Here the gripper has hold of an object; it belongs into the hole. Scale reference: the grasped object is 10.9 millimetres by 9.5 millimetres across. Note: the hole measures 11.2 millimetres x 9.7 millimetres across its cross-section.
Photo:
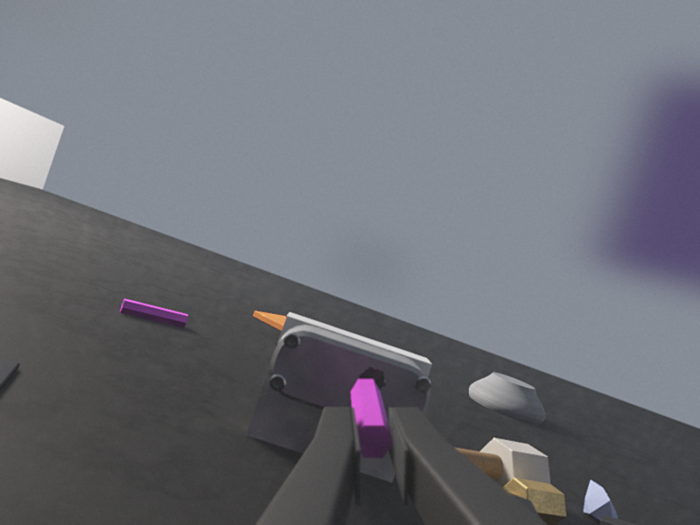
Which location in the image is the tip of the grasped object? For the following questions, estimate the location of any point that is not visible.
[365, 391]

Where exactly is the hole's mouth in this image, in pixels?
[372, 380]

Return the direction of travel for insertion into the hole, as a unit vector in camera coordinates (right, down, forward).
[-0.03, -0.01, 1.00]

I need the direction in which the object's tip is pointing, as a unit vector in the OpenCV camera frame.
[-0.02, -0.05, 1.00]

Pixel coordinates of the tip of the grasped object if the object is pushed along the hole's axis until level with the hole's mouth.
[363, 381]

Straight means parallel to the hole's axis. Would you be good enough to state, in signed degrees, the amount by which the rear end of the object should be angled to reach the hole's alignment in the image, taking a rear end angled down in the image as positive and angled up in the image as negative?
-2°

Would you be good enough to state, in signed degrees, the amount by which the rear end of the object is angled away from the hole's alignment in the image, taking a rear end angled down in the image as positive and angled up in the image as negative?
+2°

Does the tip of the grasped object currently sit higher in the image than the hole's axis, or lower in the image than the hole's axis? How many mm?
0 mm

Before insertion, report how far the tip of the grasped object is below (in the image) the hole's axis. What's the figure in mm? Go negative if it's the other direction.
0

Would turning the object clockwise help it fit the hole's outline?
Yes.

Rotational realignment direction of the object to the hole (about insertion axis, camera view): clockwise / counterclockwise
clockwise

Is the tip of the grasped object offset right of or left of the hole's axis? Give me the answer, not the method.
left
